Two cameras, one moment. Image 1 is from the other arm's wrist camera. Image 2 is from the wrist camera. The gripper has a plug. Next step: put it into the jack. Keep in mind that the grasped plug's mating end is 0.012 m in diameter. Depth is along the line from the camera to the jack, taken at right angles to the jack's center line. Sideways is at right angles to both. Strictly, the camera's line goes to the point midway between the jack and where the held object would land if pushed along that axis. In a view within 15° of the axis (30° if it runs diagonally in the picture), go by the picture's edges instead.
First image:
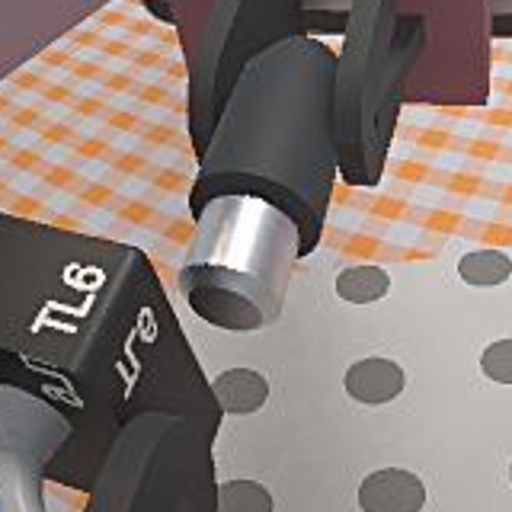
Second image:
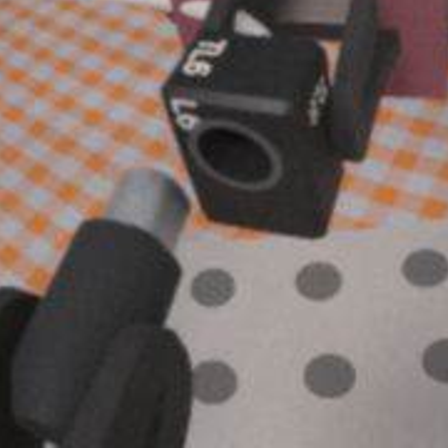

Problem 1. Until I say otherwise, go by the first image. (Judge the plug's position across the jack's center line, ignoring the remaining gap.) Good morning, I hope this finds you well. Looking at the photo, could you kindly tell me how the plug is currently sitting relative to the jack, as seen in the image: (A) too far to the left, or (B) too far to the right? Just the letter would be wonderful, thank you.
B
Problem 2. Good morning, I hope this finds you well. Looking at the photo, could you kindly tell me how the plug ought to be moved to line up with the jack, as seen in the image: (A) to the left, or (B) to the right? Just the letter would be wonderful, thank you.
A
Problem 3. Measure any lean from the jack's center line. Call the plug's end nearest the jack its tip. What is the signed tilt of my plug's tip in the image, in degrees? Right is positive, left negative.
3°
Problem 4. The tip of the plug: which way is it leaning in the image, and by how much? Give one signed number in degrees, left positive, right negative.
-3°
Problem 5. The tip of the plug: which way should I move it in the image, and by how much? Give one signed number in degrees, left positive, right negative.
3°
